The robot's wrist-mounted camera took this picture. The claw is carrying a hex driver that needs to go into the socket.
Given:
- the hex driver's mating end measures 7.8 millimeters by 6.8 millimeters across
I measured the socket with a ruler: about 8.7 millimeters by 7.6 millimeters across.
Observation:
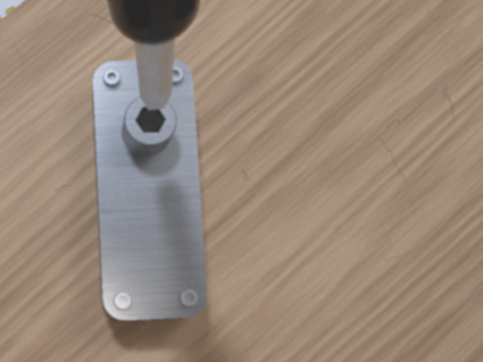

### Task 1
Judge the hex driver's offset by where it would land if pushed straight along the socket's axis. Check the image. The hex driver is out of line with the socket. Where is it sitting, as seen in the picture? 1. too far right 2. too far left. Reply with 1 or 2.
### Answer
2
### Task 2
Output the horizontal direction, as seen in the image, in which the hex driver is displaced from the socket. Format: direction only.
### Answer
left
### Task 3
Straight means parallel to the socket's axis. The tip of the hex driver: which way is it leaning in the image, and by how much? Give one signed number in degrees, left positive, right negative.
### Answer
-6°
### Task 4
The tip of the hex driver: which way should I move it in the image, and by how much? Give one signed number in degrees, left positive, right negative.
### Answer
6°
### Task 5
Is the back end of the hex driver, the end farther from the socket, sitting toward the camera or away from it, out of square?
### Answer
Toward the camera
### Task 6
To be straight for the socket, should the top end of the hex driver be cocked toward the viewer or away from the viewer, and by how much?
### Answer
Away from the viewer, 7°
